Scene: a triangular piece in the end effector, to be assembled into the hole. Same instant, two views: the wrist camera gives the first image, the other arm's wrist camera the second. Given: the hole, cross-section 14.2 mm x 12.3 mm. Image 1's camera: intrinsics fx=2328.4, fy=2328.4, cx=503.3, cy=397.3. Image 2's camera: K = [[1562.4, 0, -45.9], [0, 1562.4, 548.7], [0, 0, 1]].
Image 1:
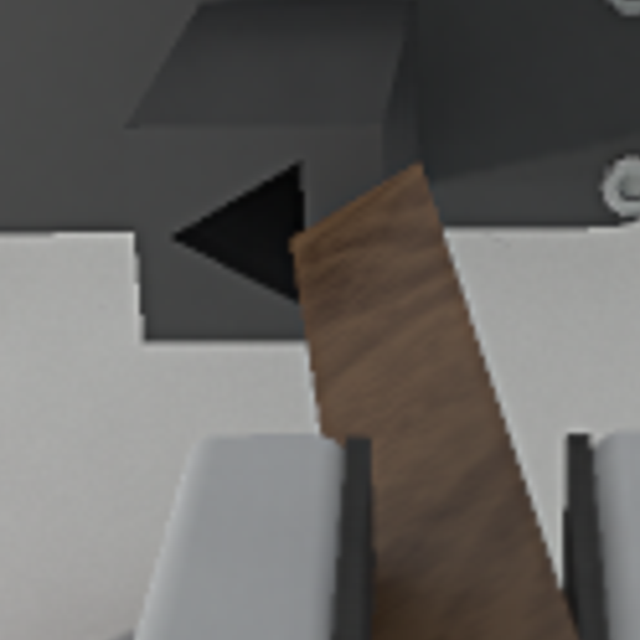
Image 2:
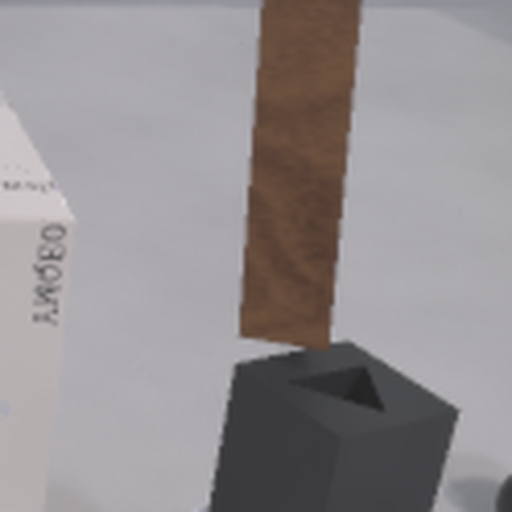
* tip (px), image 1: [377, 234]
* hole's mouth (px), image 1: [259, 236]
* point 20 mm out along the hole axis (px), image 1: [229, 319]
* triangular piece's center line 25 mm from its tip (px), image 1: [404, 341]
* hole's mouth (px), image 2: [345, 386]
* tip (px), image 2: [293, 337]
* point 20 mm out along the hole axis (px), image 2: [376, 247]
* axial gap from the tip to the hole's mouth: 2.6 mm
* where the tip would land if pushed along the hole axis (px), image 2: [289, 354]
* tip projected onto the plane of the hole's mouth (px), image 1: [379, 225]
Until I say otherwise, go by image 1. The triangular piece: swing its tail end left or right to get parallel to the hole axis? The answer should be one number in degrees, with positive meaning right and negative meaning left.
-9
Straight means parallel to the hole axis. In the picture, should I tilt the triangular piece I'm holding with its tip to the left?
No
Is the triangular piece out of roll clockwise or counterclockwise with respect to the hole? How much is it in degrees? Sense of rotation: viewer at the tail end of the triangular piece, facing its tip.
1° clockwise
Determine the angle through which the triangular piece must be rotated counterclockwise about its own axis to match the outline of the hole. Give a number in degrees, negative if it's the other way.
1
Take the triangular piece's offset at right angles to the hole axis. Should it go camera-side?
No.
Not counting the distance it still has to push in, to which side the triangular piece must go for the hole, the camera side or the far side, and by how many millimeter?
To the far side, 4.4 mm.
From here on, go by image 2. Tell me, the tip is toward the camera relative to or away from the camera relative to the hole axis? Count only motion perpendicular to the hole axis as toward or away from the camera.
away
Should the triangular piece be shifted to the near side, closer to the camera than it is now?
Yes
